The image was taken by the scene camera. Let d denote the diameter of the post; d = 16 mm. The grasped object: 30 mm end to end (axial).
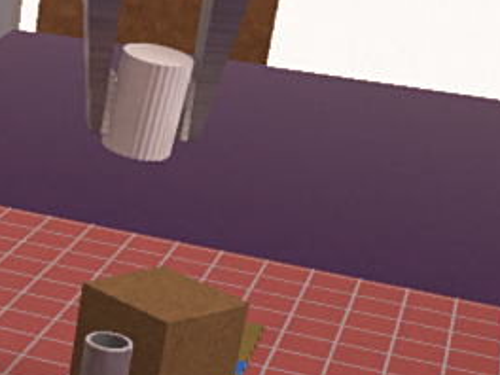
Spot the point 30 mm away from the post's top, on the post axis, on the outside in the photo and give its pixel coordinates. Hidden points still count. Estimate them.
(122, 256)
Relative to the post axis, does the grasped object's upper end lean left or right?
right
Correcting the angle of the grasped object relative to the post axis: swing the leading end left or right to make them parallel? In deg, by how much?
right, 4.9°
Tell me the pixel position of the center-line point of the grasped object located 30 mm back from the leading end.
(158, 55)
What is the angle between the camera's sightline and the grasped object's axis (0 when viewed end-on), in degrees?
71.7°
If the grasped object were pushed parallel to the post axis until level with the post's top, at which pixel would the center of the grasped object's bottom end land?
(106, 332)
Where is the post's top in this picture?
(109, 340)
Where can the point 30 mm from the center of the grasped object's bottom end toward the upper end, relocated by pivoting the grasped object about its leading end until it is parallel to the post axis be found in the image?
(150, 52)
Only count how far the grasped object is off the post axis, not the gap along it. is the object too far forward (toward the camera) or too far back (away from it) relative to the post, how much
too far back, 7.6 mm
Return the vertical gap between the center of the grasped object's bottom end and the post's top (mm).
63.9 mm
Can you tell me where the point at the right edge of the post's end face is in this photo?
(133, 344)
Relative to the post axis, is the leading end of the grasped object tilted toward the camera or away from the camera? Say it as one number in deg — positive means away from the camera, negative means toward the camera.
4.2
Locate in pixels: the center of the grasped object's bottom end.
(135, 147)
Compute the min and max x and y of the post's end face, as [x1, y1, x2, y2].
[85, 331, 133, 350]
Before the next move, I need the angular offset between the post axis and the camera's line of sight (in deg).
68.1°
